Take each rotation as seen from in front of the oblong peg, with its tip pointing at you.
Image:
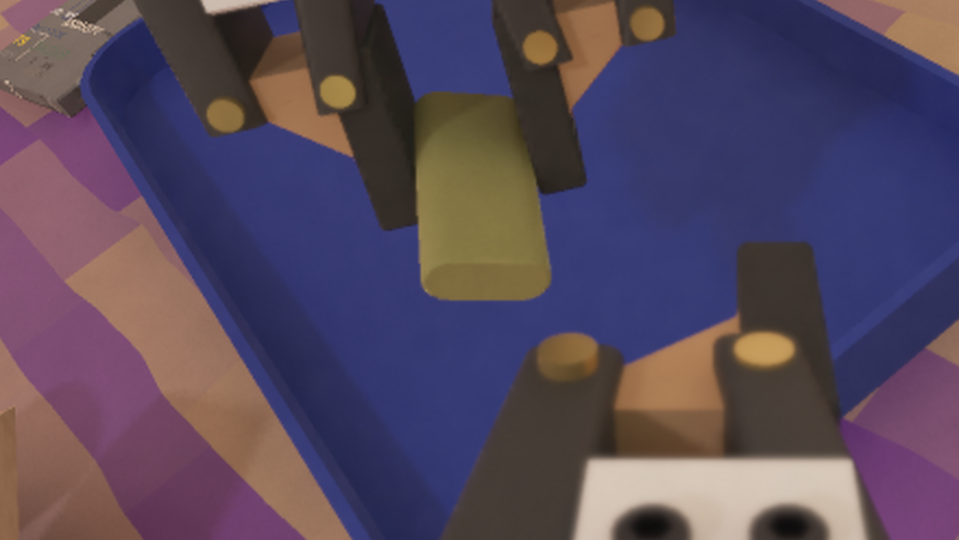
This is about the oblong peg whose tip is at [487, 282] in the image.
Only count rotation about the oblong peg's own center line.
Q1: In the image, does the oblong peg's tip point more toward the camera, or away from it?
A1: Toward
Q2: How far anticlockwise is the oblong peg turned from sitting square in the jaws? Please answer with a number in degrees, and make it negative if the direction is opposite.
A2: -20
